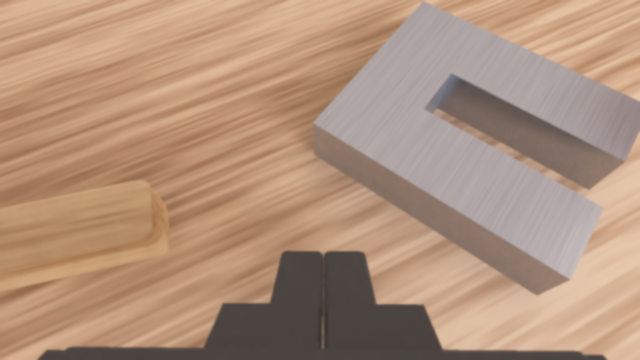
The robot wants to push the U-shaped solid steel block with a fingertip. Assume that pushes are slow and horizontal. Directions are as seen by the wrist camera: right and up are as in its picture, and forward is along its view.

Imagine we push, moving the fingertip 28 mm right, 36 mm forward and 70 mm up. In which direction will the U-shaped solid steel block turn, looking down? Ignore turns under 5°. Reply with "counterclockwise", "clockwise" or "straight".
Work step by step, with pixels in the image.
The push goes from (323, 270) to (388, 83).
In the image, it goes mostly up.
The center of mass is at (465, 127).
The push's line passes left of the center of mass.
Pushing up, left of the center of mass, turns it clockwise.
Answer: clockwise

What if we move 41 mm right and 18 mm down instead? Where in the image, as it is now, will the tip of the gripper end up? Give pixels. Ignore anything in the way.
(447, 323)

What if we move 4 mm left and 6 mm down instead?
(312, 286)
